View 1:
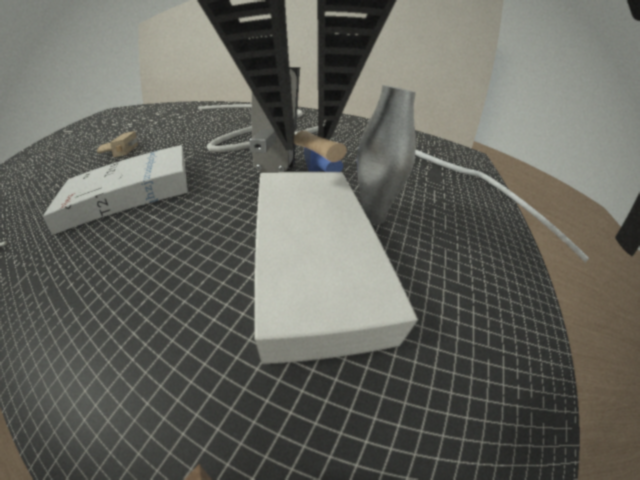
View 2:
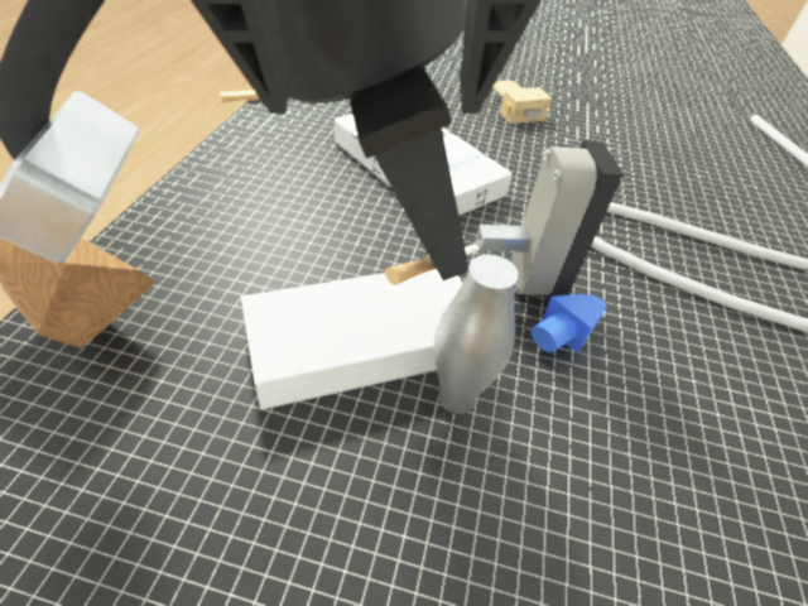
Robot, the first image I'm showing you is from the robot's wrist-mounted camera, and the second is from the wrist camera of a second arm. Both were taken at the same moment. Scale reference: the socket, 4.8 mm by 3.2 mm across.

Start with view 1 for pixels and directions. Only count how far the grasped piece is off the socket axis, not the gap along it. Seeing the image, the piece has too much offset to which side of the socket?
The right

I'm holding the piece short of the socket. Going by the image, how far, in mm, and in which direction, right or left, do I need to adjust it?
24.6 mm, left

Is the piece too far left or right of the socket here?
right

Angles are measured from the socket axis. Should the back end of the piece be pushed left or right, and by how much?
Left, 33.9°

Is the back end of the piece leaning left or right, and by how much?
Right, 33.9°

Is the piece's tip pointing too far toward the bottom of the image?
Yes

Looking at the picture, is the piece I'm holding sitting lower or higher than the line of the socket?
higher
